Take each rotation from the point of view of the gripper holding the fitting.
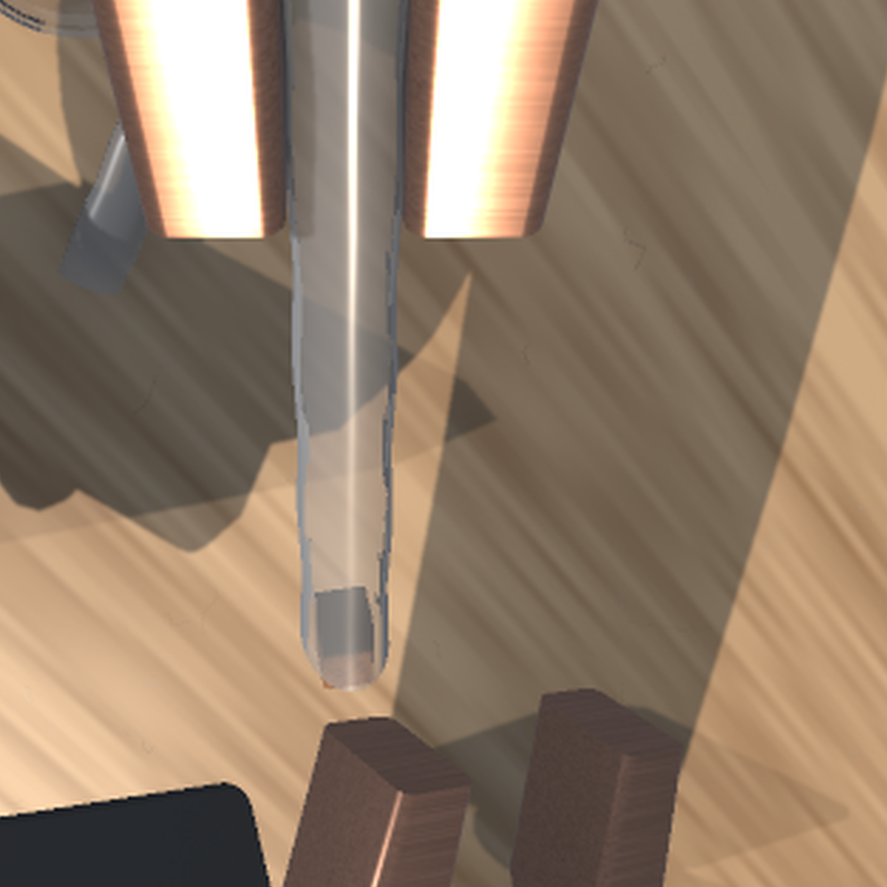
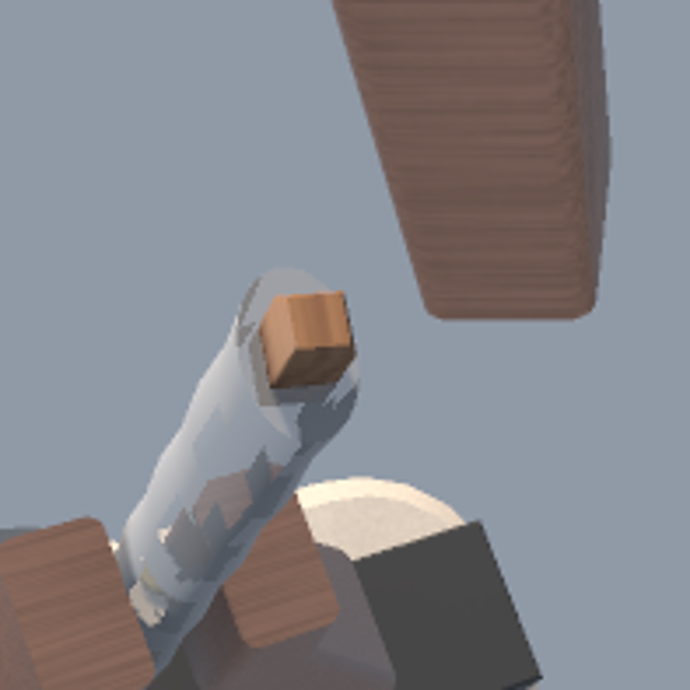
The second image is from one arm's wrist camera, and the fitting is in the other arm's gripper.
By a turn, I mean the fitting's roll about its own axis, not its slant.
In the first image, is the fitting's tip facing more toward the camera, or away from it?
Away
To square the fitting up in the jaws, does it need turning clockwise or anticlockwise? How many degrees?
Clockwise, 10°
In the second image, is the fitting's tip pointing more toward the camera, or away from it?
Toward
